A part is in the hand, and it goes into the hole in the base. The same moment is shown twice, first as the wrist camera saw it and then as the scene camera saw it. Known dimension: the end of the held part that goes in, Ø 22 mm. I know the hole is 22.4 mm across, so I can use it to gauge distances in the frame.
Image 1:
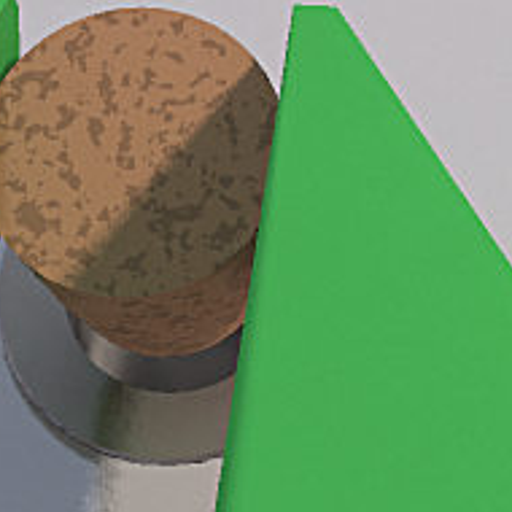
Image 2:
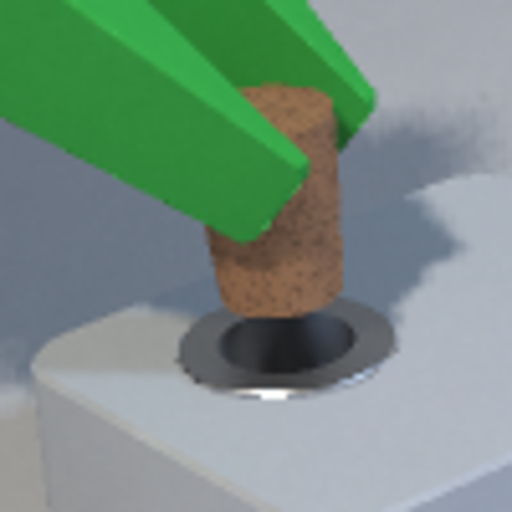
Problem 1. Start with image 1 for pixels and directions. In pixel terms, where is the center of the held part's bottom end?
(169, 252)
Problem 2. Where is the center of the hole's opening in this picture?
(177, 280)
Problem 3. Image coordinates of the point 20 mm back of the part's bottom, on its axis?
(148, 188)
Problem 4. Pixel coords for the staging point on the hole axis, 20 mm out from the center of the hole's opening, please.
(160, 212)
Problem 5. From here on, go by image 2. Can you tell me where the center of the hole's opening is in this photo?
(286, 341)
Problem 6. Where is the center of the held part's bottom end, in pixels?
(282, 291)
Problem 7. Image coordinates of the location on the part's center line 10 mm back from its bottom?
(274, 234)
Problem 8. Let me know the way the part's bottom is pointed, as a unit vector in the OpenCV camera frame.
[0.15, 0.91, 0.40]
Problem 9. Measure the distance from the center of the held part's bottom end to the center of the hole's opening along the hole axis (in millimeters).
9.0 mm
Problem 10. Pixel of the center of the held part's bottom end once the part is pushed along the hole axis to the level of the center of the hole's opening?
(286, 341)
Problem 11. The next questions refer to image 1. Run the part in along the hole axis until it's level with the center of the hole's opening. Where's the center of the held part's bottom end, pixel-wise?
(177, 280)
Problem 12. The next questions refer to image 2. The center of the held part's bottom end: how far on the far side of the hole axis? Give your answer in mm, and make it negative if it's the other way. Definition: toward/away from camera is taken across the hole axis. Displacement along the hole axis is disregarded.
+0.1
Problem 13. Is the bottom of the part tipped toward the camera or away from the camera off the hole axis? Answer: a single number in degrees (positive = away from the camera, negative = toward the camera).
-2
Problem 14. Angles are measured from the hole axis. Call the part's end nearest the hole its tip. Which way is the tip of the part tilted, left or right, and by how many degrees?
Right, 3 degrees
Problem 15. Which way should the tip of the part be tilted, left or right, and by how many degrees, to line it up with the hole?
Left, 3 degrees
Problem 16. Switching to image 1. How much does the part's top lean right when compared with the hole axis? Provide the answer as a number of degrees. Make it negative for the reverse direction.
-1
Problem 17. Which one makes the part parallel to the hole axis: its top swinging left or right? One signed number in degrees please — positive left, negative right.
-1
